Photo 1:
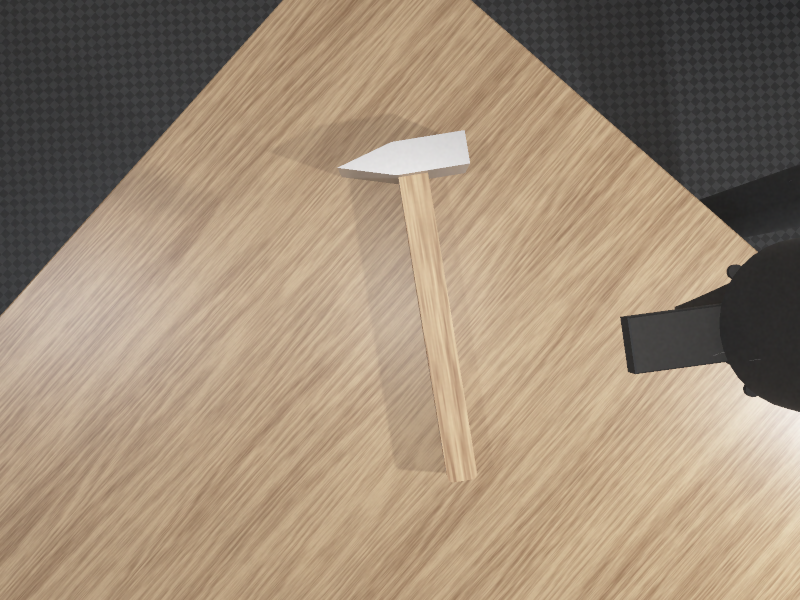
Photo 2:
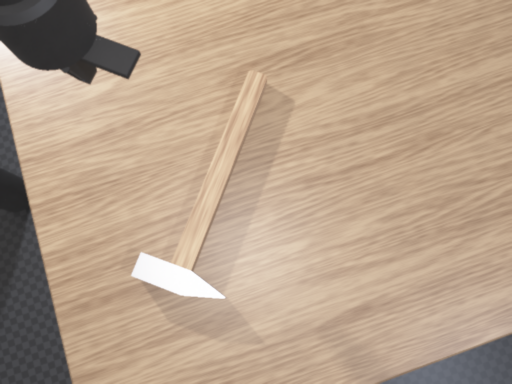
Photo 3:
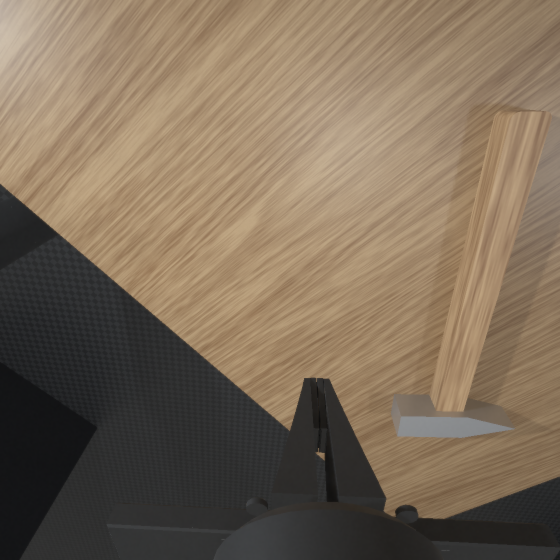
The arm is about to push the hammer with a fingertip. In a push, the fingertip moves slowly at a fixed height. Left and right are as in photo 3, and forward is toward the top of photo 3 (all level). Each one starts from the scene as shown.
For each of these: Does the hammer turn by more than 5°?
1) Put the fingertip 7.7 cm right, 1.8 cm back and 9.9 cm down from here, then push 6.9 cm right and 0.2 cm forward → Yes
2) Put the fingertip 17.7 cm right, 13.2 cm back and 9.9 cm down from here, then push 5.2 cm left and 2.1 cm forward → Yes
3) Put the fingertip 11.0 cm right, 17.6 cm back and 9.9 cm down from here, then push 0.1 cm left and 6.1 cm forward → No
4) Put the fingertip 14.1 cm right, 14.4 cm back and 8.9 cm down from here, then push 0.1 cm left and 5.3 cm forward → Yes
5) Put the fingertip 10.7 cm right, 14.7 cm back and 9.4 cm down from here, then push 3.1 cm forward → No
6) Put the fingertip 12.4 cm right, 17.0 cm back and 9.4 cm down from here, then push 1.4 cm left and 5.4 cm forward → No
